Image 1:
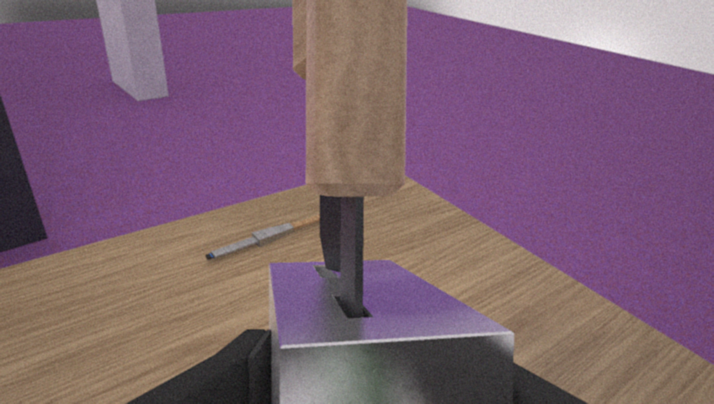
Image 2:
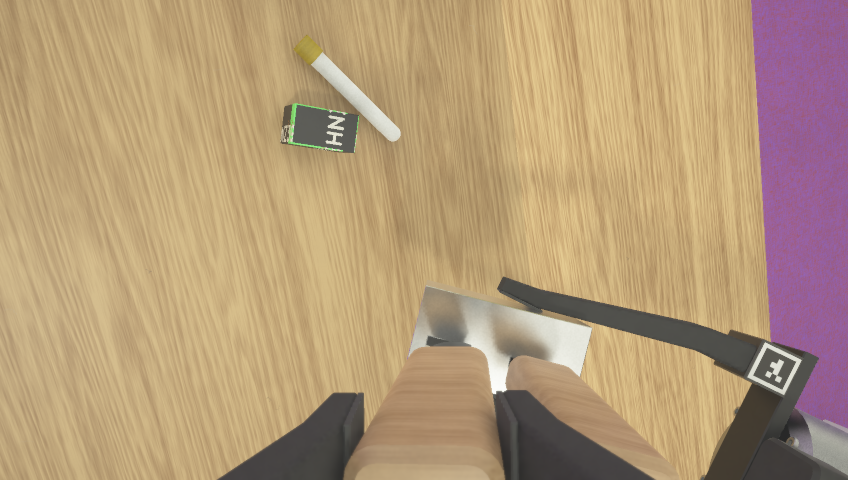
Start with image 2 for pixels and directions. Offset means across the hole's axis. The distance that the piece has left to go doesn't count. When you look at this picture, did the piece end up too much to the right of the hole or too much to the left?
right
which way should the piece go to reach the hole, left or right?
left
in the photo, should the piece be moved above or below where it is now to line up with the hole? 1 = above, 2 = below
2
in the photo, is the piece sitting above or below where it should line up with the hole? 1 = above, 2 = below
1
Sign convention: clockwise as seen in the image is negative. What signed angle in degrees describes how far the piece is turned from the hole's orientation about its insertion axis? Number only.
15
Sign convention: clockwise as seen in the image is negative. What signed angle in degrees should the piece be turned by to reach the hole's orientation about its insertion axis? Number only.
-15
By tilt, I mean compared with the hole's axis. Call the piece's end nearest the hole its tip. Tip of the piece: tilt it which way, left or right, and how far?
3° to the left
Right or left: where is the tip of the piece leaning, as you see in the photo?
right
